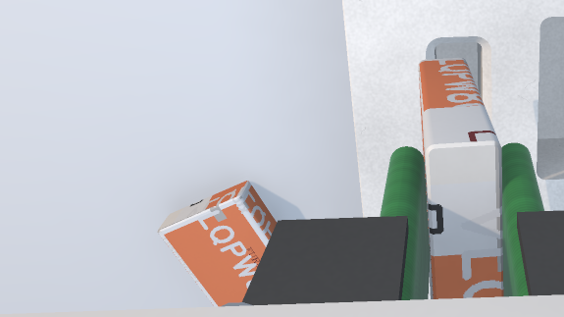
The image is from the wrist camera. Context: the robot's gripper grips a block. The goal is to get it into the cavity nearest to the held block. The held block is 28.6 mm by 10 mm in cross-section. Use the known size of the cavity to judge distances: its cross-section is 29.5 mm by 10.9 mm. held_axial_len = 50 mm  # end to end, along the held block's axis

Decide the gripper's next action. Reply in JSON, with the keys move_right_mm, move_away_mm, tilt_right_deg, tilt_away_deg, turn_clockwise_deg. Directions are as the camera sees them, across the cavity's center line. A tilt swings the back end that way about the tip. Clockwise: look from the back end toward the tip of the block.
{"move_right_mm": 3.5, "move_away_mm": 2.5, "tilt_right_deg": -3, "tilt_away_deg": 6, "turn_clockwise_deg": 0}
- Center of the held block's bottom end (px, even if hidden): [445, 124]
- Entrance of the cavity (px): [460, 105]
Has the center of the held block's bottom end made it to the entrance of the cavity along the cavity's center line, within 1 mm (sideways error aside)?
No
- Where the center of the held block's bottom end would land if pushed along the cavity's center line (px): [444, 96]
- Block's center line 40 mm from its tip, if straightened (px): [447, 234]
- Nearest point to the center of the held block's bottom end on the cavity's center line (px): [462, 134]
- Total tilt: 6.6°
